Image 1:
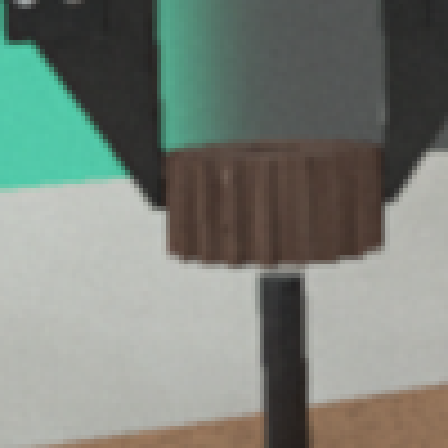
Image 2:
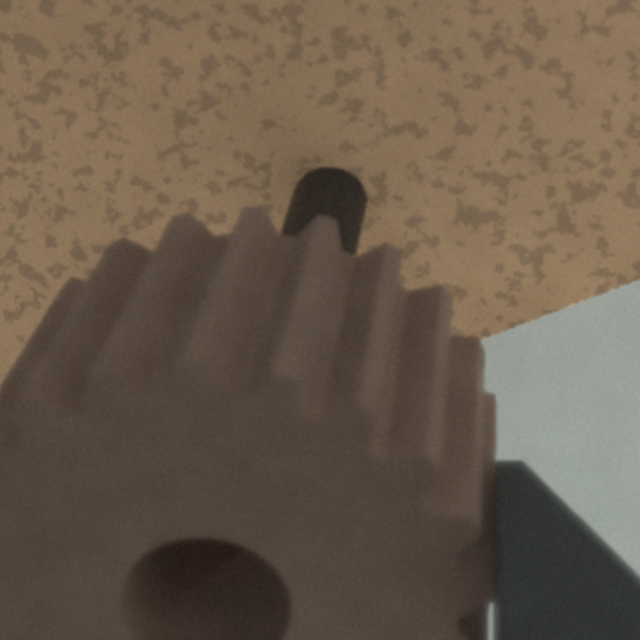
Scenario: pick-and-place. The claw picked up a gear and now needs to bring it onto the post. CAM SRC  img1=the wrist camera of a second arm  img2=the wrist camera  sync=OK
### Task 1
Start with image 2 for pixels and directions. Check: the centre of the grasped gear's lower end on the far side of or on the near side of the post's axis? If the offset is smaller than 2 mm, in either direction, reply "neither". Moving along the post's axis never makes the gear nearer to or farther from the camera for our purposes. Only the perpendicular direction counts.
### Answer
near side
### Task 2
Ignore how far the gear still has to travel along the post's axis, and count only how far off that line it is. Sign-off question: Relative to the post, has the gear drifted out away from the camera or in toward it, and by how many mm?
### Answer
In toward the camera, 4.8 mm
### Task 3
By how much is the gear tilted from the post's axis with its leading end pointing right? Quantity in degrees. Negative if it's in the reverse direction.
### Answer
0
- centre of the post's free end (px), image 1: (281, 275)
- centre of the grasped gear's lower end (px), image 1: (275, 247)
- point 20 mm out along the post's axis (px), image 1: (276, 162)
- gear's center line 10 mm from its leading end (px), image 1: (273, 190)
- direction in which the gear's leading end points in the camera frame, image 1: [0.03, 0.97, 0.23]
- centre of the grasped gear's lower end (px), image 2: (262, 412)
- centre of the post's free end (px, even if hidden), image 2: (273, 409)
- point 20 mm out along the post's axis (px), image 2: (216, 623)
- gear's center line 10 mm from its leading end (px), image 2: (232, 514)
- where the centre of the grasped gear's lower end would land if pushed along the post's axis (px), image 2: (276, 362)
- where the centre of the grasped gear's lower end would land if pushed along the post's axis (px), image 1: (277, 280)
